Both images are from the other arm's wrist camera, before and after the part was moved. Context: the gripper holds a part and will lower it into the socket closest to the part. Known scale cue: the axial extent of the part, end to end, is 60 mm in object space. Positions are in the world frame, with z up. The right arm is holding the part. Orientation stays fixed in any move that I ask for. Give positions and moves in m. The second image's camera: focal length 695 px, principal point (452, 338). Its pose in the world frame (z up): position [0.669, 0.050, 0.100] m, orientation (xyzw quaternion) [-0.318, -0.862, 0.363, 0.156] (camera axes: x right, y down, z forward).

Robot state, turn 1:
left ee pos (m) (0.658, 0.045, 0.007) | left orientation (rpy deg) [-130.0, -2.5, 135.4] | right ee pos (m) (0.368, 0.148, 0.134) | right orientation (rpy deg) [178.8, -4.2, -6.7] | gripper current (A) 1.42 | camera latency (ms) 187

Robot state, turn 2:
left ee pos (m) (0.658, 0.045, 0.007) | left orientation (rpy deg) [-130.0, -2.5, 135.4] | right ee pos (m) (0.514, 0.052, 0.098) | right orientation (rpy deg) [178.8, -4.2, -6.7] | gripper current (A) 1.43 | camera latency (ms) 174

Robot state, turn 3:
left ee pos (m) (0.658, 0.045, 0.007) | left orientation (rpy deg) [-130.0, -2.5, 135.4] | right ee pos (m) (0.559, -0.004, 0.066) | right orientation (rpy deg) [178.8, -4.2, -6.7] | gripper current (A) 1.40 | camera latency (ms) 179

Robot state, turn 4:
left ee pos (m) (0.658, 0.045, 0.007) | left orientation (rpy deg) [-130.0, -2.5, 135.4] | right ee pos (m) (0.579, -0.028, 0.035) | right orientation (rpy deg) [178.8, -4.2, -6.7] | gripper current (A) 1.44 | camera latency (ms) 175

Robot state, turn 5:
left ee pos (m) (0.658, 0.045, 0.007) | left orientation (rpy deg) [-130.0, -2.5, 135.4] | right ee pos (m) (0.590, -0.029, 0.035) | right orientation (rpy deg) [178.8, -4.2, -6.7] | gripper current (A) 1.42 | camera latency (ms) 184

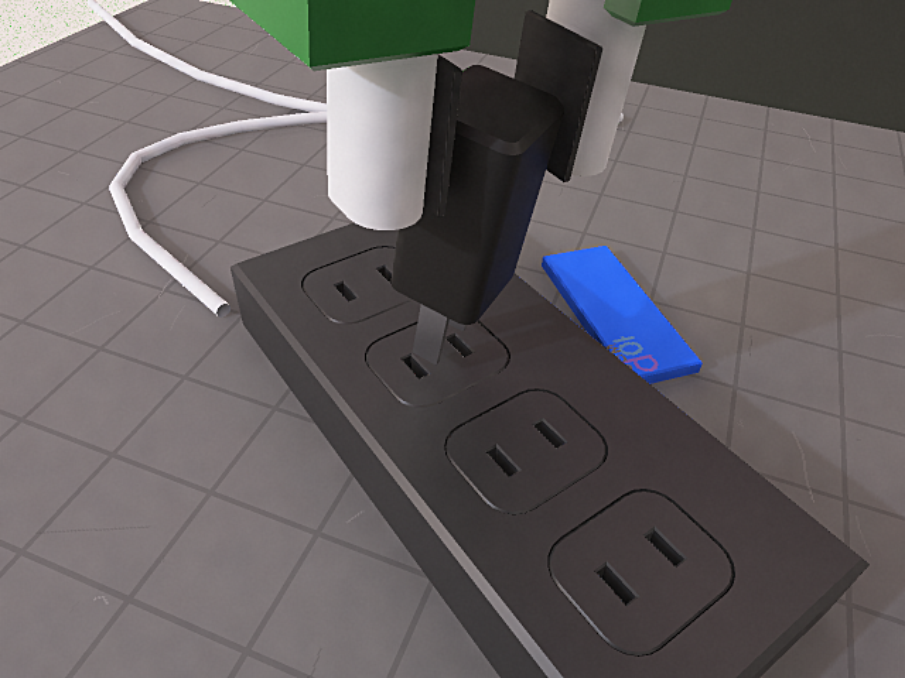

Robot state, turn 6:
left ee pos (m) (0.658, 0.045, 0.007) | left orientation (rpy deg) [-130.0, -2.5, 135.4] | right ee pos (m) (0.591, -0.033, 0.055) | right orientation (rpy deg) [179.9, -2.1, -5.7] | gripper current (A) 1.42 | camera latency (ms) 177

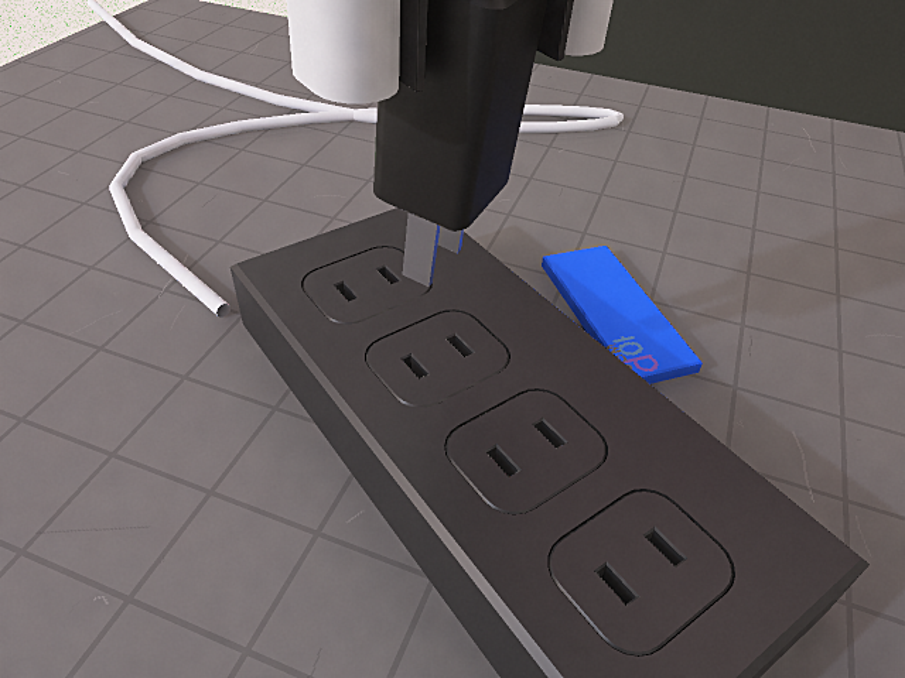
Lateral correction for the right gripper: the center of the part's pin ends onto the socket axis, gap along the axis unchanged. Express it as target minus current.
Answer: (0.000, 0.003, 0.000)

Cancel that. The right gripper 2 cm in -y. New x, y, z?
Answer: (0.591, -0.053, 0.055)
